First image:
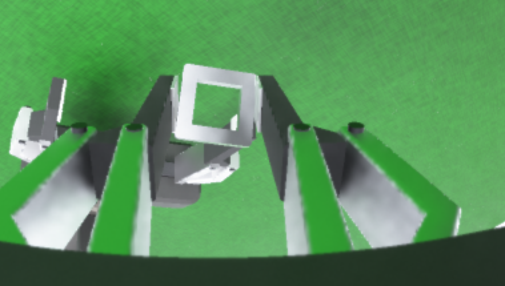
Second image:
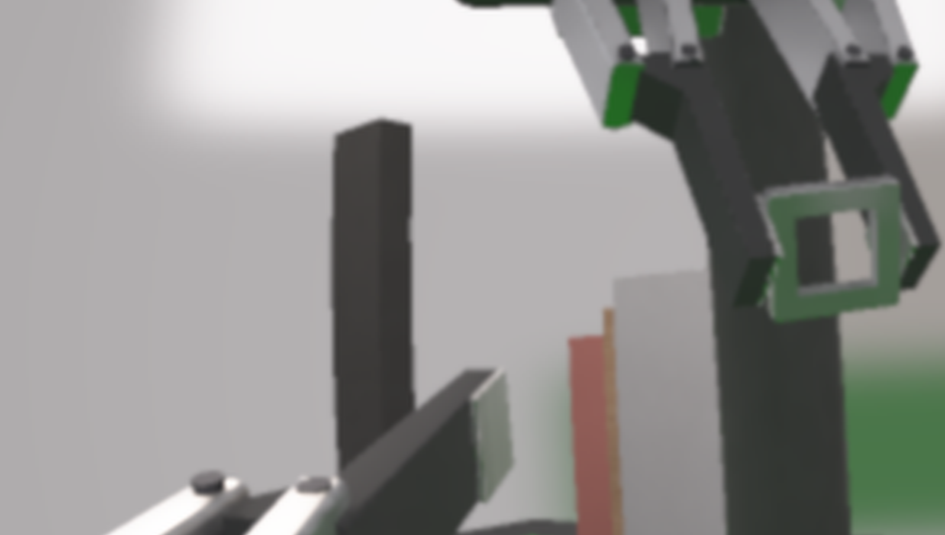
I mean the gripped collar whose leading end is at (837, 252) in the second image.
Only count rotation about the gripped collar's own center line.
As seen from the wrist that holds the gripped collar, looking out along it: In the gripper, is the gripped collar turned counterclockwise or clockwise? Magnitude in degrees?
clockwise, 6 degrees
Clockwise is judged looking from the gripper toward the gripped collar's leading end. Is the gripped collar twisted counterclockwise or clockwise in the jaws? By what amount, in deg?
clockwise, 6 degrees
